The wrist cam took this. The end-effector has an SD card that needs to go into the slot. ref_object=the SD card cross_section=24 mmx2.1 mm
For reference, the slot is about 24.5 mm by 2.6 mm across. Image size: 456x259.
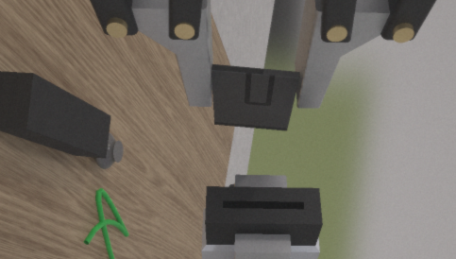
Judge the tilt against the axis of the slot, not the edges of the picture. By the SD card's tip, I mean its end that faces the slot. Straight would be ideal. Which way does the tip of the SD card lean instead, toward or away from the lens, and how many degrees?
Away from the lens, 13.9°
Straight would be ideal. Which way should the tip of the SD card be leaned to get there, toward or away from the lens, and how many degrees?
Toward the lens, 13.9°
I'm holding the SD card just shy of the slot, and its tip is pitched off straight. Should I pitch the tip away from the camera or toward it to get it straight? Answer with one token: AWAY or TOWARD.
TOWARD
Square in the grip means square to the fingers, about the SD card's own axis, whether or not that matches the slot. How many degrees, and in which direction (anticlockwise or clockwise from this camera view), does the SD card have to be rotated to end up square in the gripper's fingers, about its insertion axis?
4.8°, anticlockwise
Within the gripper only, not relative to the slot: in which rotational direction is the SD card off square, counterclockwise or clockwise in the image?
Clockwise
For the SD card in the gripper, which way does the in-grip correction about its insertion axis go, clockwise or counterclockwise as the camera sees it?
counterclockwise
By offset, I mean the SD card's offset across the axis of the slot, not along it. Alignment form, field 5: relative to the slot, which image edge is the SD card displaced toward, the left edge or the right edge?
Left edge
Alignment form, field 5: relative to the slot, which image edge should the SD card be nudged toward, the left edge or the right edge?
Right edge
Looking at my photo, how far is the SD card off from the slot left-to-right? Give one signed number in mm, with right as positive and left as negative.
-6 mm
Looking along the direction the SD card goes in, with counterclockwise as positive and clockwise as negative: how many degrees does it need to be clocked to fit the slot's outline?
4.8°
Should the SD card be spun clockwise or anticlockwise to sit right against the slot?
anticlockwise
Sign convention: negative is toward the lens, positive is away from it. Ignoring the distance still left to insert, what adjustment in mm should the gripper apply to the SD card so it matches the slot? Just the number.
-30
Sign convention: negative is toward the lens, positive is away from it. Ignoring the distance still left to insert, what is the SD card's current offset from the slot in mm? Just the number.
30
